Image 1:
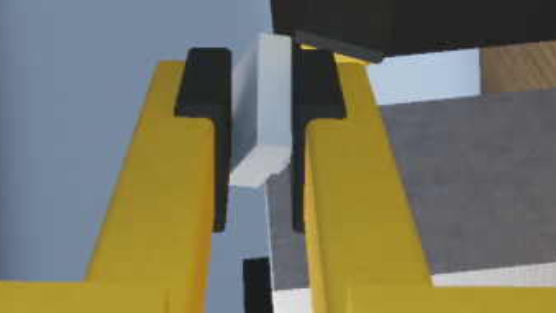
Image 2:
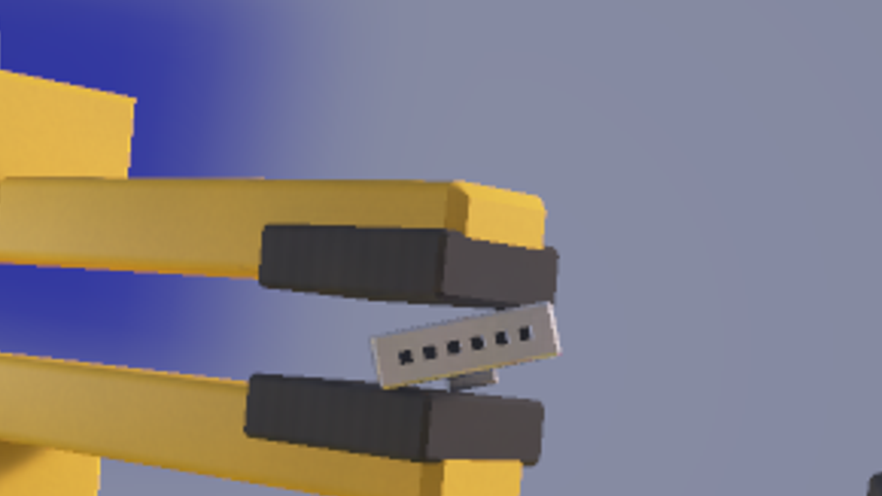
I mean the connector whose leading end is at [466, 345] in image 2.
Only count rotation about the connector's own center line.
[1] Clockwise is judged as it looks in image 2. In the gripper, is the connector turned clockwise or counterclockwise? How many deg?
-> 17° counterclockwise

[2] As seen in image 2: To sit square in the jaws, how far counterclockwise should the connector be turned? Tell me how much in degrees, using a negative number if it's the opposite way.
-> -17
